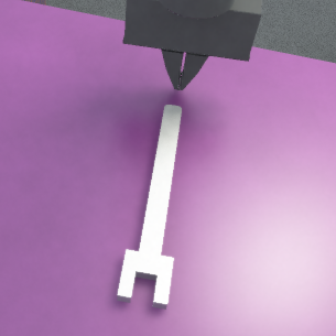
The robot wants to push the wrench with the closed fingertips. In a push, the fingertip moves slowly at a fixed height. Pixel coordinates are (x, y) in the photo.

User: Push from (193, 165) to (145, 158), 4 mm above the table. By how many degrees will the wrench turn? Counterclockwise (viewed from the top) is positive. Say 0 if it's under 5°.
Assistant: 18
